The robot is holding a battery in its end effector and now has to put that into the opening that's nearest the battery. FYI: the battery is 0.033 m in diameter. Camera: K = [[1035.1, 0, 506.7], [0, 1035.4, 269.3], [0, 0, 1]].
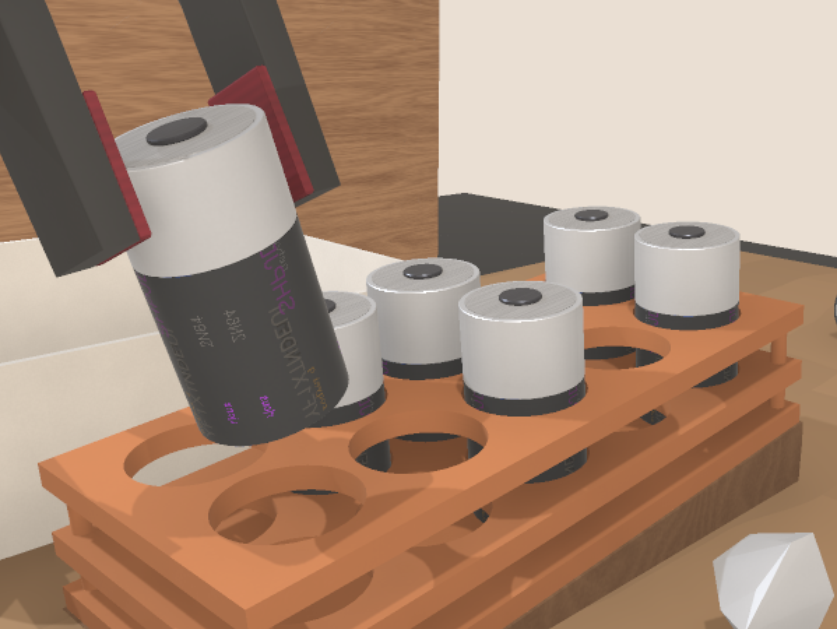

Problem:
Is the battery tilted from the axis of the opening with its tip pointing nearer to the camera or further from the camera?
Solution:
Further
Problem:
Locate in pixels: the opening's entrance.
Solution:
[288, 502]
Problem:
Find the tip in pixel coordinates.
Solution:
[274, 399]
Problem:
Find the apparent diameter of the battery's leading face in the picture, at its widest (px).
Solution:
158
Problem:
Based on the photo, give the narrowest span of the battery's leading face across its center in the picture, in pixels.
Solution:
76
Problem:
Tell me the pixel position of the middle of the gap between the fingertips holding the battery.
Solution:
[208, 228]
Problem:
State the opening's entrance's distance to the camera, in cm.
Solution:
24.0 cm
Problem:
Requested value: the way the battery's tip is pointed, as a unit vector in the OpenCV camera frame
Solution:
[0.20, 0.87, 0.45]
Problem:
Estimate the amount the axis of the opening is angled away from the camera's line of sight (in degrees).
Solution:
61
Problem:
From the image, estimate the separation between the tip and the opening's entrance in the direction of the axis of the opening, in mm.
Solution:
25.0
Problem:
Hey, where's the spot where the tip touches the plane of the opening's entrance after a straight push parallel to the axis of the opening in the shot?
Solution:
[287, 502]
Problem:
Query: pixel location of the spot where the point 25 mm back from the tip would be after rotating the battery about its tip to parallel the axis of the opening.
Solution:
[260, 288]
